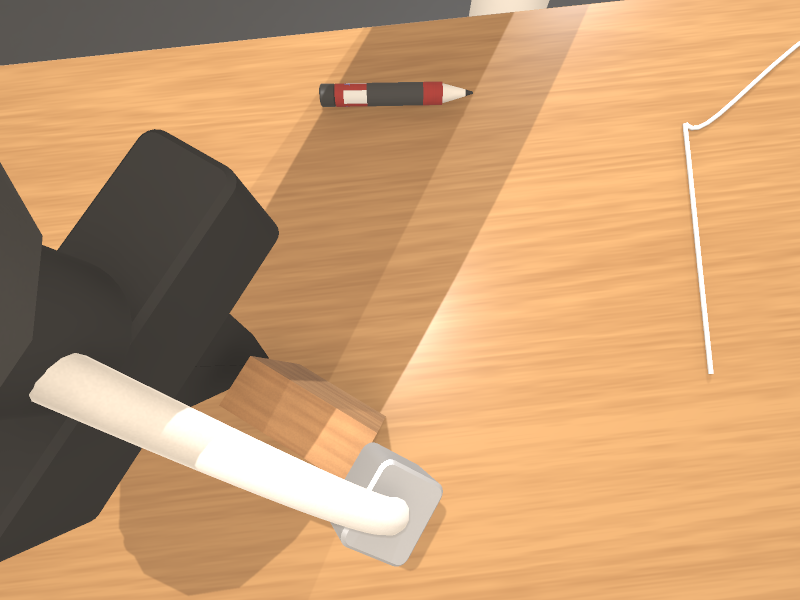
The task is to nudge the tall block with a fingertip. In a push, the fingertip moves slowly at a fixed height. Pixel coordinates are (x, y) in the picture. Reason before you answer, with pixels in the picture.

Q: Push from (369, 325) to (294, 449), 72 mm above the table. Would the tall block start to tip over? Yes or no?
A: Center of mass: (318, 411)
The push is 72 mm up, and the edge of the base is 13 mm past the center of mass.
Tipping takes table friction over about 0.2, and most tables have more.
Answer: Yes
